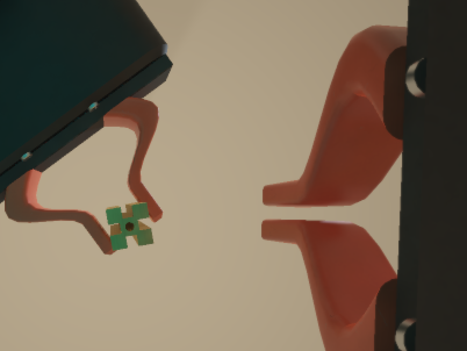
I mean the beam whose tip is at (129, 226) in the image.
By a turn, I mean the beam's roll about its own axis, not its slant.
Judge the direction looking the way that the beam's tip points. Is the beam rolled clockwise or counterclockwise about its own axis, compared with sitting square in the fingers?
counterclockwise

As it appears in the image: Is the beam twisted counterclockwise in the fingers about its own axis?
no

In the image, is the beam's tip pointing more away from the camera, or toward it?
toward
